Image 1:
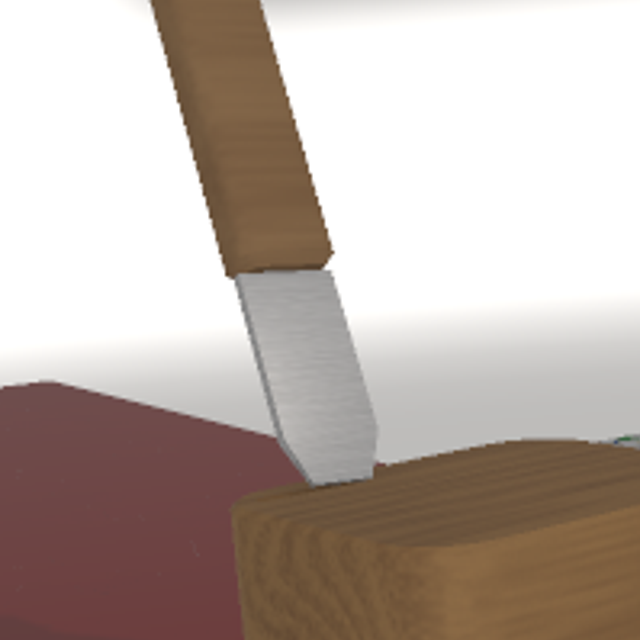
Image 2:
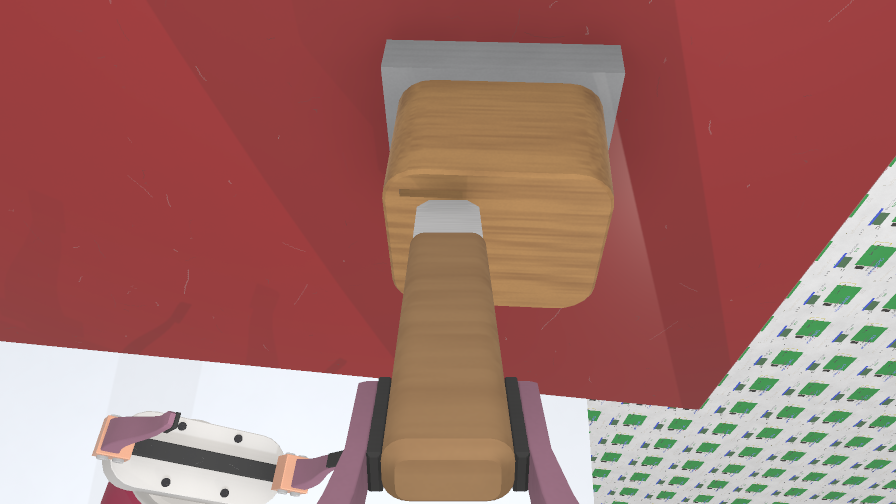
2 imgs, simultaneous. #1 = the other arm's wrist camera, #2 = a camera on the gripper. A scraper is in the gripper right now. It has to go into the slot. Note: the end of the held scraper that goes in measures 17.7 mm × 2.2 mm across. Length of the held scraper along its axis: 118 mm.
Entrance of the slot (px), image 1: (308,490)
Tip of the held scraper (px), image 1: (342,482)
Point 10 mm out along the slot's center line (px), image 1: (302,429)
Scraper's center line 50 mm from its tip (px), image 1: (263,206)
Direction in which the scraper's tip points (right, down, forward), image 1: [0.28, 0.93, -0.26]
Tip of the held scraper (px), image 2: (447,201)
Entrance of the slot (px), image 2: (430,193)
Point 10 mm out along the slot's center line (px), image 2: (427,218)
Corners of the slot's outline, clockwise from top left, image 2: (398,188), (462,191), (462,198), (399,196)
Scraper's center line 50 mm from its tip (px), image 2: (447,271)
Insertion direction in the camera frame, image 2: [0.07, -0.76, 0.64]
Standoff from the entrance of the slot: 0.8 mm
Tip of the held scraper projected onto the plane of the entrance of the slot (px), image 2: (448,199)
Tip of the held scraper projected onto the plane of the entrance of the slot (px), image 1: (342,486)

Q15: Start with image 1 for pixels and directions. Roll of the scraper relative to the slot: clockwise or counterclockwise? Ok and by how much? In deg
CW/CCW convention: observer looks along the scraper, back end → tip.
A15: 0 degrees

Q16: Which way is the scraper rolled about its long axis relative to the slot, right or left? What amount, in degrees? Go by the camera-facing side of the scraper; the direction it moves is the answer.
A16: 0 degrees

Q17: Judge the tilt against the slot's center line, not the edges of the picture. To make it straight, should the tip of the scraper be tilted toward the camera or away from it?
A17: The tip should be tilted 26° away from the camera.

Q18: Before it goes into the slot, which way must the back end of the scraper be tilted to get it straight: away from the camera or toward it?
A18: The back end must be tilted 26° toward the camera.
